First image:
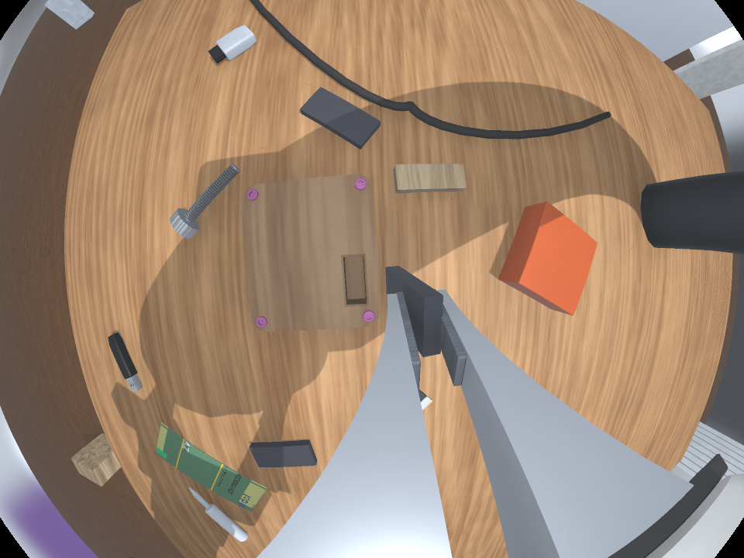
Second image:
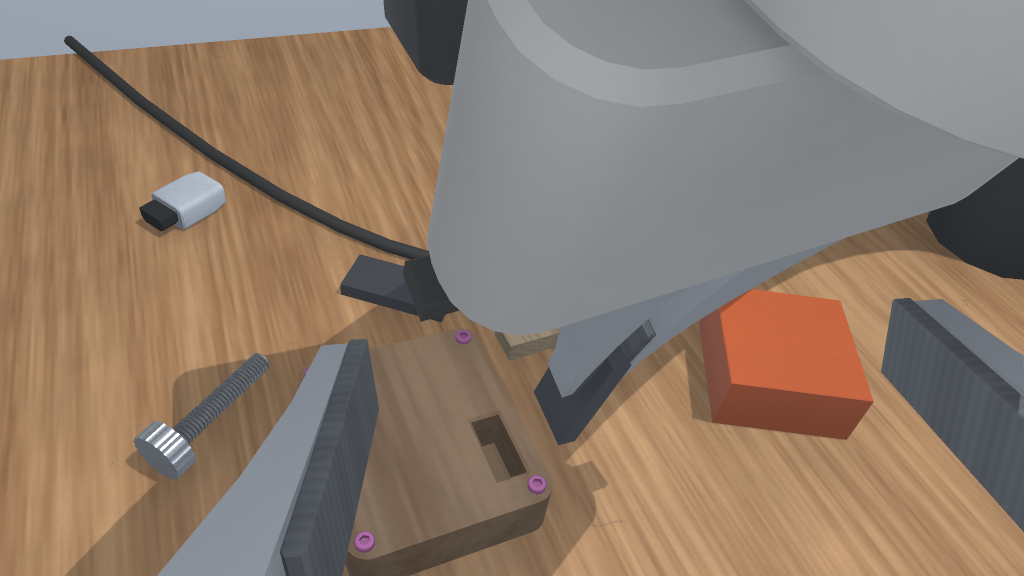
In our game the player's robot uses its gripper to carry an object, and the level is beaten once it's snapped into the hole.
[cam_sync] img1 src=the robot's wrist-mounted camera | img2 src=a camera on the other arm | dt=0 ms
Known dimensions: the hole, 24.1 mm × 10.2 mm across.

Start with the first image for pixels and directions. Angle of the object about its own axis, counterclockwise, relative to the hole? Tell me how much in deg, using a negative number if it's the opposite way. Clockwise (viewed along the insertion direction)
+1
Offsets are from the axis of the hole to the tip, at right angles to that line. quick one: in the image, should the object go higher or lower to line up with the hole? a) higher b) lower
a
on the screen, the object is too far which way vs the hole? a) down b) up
a
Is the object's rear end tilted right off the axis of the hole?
yes
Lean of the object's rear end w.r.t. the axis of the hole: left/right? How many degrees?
right, 8°
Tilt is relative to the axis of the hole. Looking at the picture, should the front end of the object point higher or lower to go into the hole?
lower
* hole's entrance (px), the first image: [355, 280]
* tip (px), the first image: [392, 287]
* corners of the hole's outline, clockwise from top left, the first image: [343, 257], [363, 255], [366, 303], [346, 305]
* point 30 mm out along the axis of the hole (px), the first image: [354, 288]
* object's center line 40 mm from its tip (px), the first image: [426, 321]
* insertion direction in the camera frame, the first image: [-0.06, -0.09, 0.99]
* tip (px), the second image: [553, 416]
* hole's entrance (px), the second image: [498, 444]
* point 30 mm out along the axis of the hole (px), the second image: [507, 389]
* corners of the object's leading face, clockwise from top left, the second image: [533, 391], [549, 388], [574, 441], [558, 445]
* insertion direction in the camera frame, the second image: [-0.10, 0.71, 0.69]
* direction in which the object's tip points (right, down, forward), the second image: [-0.28, 0.62, 0.73]
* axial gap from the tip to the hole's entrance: 13 mm
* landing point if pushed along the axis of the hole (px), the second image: [548, 438]
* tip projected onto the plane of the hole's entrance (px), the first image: [389, 284]
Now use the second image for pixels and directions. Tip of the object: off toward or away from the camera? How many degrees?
Away, 4°
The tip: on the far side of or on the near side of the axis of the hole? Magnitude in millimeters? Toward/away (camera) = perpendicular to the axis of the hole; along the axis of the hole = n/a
far side, 7 mm
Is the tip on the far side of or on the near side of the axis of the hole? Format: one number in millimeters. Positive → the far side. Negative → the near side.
+7
